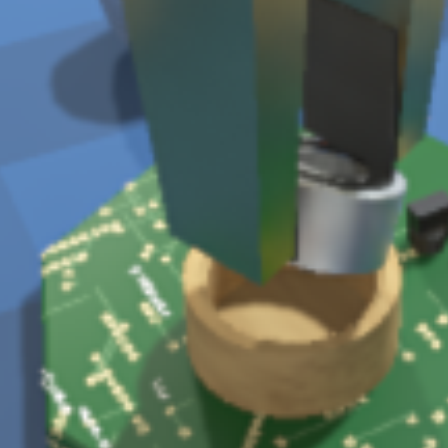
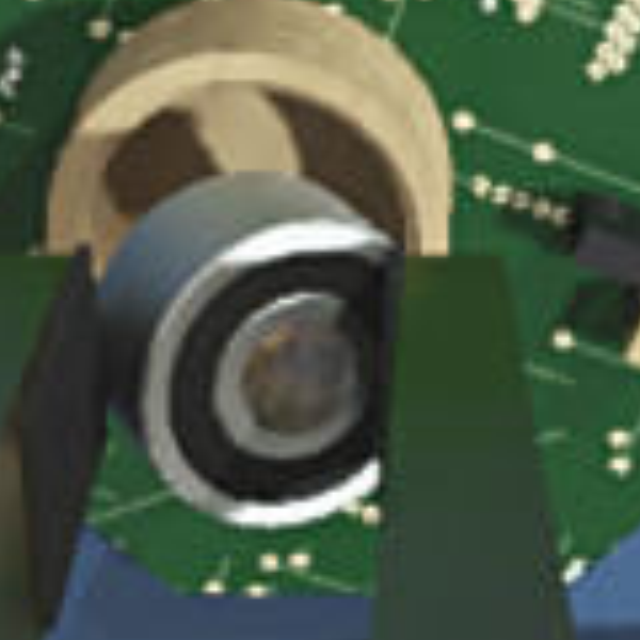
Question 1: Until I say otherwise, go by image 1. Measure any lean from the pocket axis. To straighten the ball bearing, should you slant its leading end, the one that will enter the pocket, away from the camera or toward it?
away
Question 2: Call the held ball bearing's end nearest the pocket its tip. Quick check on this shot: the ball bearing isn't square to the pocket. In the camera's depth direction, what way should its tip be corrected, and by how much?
Away from the camera, 24°
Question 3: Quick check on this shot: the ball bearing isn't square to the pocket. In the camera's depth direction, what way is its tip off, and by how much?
Toward the camera, 24°
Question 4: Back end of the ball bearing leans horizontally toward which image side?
Right
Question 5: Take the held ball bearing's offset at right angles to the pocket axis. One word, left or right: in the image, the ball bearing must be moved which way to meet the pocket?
left
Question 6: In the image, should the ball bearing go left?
Yes
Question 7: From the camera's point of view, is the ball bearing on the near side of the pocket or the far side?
The near side.
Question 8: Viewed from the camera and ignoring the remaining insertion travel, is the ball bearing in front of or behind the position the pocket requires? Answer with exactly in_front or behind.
in_front
